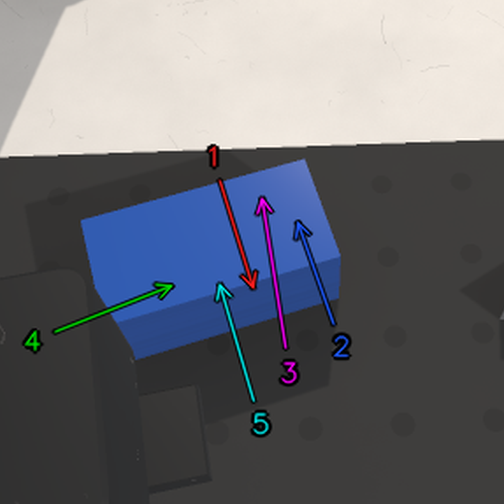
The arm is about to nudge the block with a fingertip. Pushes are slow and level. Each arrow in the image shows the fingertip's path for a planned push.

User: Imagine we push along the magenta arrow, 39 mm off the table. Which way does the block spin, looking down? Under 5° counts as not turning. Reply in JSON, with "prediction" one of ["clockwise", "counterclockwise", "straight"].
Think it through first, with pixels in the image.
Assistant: The push goes from (285, 348) to (262, 198).
In the image, it goes mostly up.
The center of mass is at (215, 261). Projected to the push's height, it's at (210, 242).
The push's line passes right of the center of mass.
Pushing up, right of the center of mass, turns it counterclockwise.
Answer: {"prediction": "counterclockwise"}
